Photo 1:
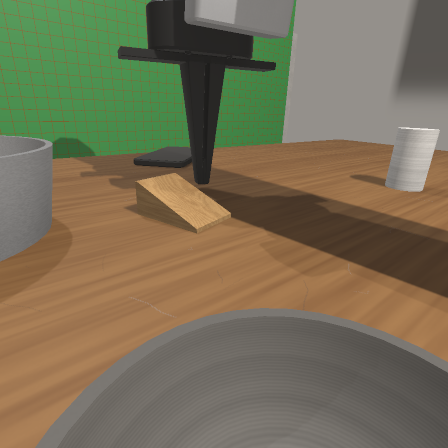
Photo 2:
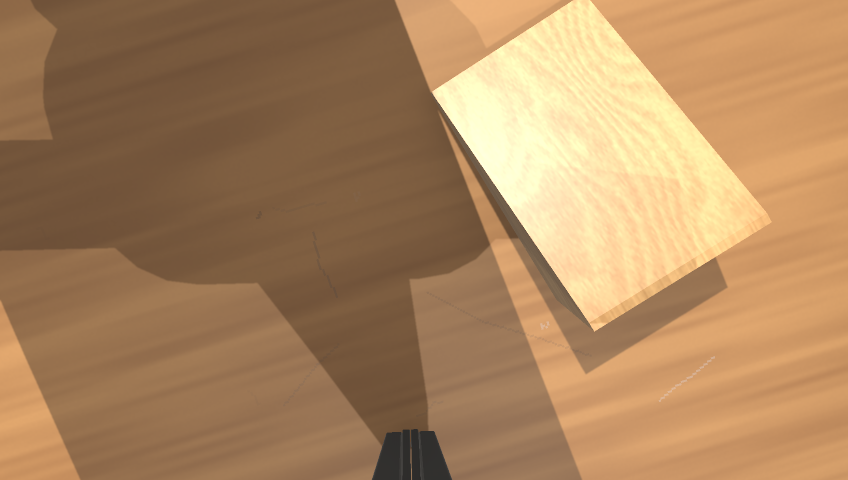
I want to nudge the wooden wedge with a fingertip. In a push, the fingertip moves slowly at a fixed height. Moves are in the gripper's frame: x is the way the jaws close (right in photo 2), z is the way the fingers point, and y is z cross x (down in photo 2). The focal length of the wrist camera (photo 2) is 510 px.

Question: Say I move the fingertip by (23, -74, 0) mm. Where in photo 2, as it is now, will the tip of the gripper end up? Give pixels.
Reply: (511, 119)

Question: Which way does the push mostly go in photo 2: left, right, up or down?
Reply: up

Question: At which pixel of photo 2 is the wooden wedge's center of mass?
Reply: (596, 182)

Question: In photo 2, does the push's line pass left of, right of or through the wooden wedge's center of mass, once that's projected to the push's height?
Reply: Left of it

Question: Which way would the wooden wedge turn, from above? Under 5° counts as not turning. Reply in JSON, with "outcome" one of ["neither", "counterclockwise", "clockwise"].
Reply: {"outcome": "clockwise"}
